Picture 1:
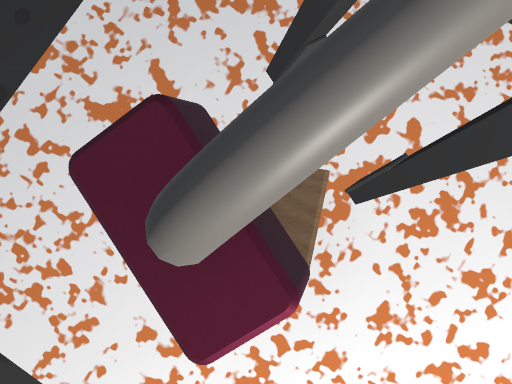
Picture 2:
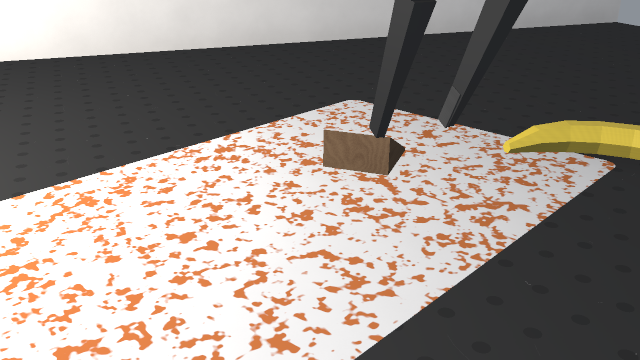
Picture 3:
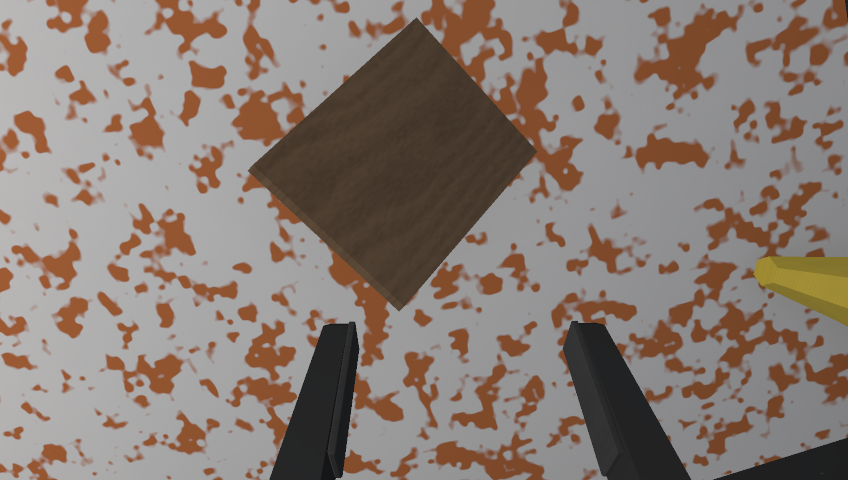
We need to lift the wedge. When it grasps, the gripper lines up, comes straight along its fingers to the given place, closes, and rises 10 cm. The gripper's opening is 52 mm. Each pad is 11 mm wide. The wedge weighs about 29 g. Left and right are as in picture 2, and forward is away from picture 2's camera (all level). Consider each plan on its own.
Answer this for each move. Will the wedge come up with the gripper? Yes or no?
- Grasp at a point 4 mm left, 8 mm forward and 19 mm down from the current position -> No
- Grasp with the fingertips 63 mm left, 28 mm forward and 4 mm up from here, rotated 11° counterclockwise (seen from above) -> No
